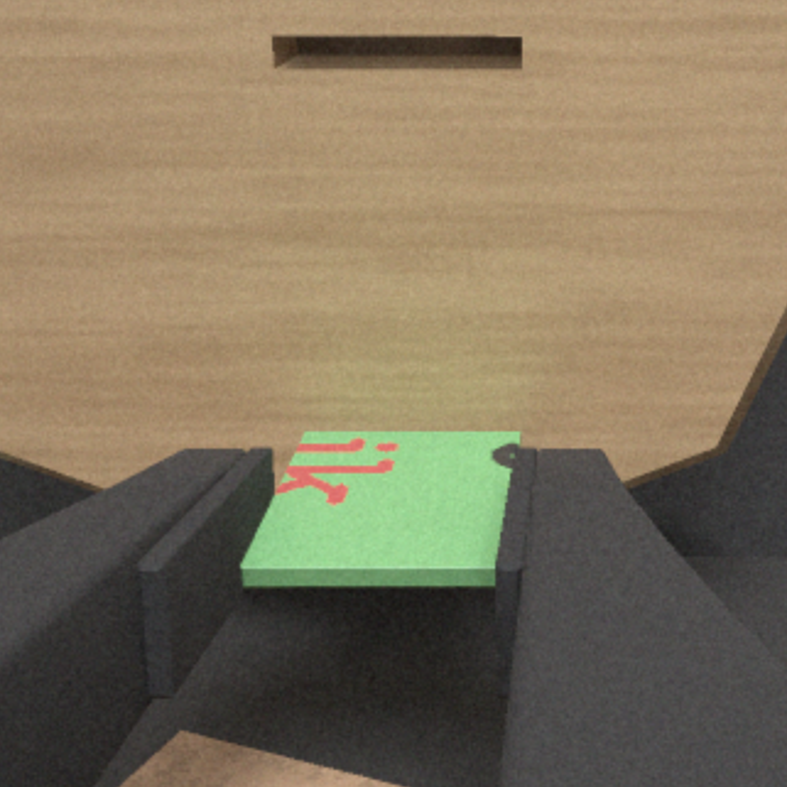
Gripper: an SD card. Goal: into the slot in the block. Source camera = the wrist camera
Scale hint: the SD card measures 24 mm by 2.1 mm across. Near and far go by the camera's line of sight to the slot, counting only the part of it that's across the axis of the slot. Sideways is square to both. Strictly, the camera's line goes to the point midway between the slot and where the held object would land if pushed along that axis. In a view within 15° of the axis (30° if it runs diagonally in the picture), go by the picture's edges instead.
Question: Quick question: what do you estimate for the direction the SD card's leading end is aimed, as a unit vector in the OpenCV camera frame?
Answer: [0.00, -0.37, 0.93]

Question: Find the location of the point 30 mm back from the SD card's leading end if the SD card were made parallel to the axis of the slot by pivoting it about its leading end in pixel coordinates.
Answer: [377, 567]

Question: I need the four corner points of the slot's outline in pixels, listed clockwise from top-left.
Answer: [271, 35], [521, 36], [522, 70], [274, 69]

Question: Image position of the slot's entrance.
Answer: [397, 52]

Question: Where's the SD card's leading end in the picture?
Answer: [413, 439]

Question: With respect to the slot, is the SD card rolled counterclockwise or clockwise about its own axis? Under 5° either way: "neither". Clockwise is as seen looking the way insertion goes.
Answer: neither

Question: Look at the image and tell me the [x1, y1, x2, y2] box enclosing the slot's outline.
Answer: [271, 35, 522, 70]

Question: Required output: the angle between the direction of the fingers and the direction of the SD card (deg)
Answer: 10°

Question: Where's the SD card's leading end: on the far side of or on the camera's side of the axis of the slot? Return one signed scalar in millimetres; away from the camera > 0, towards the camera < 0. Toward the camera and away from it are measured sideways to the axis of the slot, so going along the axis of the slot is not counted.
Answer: 37.9
